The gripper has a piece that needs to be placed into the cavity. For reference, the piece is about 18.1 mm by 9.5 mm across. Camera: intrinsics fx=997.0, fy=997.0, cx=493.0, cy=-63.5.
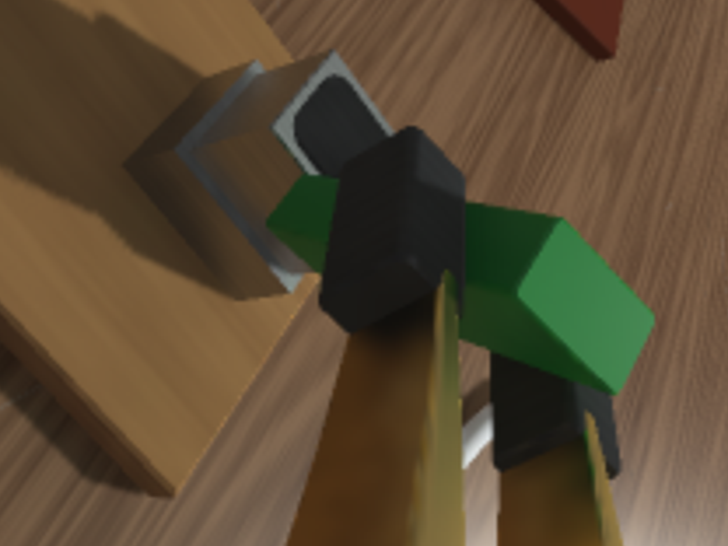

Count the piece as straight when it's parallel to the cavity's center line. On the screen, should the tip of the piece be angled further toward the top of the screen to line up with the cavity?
No
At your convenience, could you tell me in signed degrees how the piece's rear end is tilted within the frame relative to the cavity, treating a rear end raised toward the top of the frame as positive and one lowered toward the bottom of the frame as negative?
-10.7°
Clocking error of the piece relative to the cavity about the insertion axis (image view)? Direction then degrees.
CCW 8.1 deg
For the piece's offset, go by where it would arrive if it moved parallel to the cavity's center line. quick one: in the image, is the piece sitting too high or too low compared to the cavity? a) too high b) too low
b
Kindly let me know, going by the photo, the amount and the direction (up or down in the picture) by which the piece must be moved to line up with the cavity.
Up, 11.0 mm
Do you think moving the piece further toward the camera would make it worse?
Yes
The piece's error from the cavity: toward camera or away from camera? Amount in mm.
Toward camera, 11.7 mm.
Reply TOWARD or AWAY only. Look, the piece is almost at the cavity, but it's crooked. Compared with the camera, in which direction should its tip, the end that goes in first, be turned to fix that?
TOWARD
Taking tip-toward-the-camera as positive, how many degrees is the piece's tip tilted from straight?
-16.5 degrees
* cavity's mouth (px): (354, 152)
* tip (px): (324, 235)
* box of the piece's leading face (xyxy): [261, 169, 383, 299]
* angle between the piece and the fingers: 48.0°
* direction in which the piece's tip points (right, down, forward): [-0.59, 0.11, 0.80]
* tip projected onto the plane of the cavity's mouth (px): (311, 237)
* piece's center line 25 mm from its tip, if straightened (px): (452, 211)
